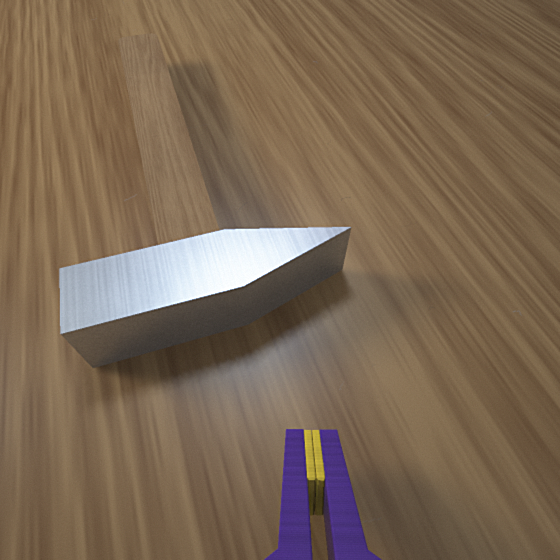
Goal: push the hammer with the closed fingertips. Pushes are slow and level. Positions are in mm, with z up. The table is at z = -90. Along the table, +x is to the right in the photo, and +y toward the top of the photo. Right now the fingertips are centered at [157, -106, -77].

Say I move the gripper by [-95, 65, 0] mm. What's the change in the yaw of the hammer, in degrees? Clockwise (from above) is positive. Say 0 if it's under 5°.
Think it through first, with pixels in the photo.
The push goes from [310, 446] to [84, 287].
In the photo, it goes mostly left.
The center of mass is at [188, 267].
The push's line passes below the center of mass.
Pushing left, below the center of mass, turns it clockwise.
Answer: 30
